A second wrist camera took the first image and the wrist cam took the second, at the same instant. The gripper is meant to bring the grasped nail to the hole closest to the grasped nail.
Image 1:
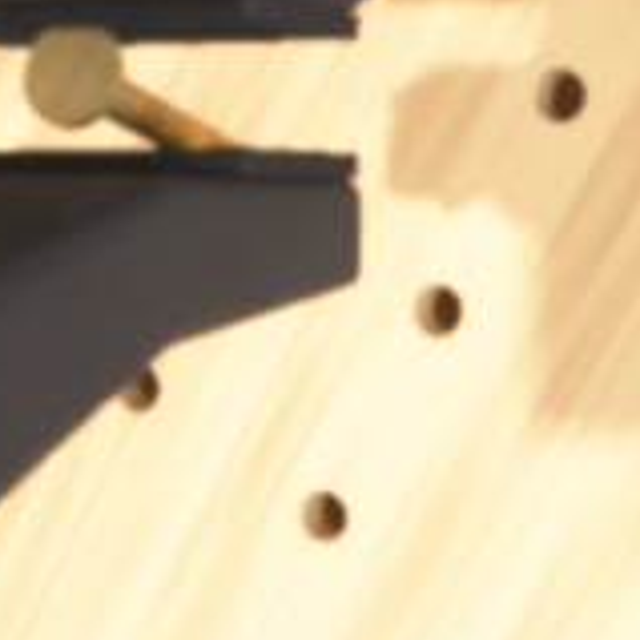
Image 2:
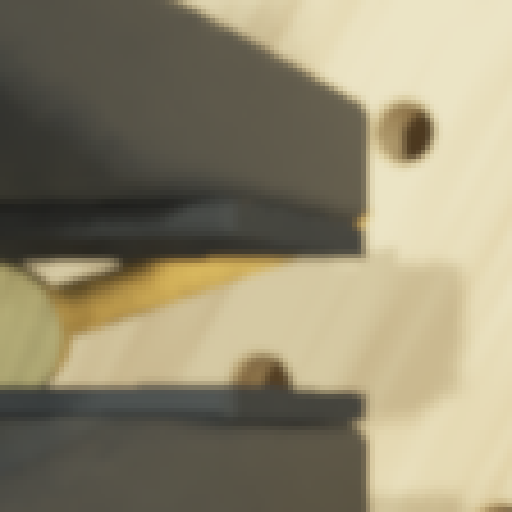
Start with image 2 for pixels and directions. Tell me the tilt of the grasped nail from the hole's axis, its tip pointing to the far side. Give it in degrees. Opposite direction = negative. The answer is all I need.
3.4

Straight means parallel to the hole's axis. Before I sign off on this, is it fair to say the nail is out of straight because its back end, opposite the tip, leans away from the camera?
No

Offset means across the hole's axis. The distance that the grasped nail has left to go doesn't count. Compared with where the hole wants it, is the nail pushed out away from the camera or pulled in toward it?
Pulled in

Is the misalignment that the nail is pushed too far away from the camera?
No

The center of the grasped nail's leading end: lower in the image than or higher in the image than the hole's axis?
Lower

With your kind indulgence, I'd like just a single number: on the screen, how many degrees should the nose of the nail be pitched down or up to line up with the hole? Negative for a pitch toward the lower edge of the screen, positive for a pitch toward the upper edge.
-11.4°

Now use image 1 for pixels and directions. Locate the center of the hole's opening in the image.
(436, 310)

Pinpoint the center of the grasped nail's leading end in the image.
(363, 232)

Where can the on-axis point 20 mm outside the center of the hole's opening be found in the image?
(324, 325)

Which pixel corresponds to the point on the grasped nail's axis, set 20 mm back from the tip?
(235, 164)

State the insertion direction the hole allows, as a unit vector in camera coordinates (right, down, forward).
[0.19, 0.00, 0.98]

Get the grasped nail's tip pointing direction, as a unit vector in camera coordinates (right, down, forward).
[0.19, 0.21, 0.96]

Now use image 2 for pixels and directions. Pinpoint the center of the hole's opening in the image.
(404, 132)

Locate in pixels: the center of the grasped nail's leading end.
(370, 212)

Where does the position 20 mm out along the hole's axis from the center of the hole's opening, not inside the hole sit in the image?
(258, 85)

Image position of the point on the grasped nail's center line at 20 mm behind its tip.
(213, 262)

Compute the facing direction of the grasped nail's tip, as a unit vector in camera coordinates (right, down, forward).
[0.19, -0.21, 0.96]

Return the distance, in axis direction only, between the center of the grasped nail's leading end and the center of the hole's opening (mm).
9.4

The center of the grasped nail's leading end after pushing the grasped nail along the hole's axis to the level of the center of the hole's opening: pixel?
(432, 226)

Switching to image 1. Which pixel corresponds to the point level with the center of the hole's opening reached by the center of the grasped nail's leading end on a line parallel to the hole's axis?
(413, 230)

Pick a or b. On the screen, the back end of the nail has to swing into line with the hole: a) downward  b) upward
a

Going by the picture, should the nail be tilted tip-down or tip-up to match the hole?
tip-up
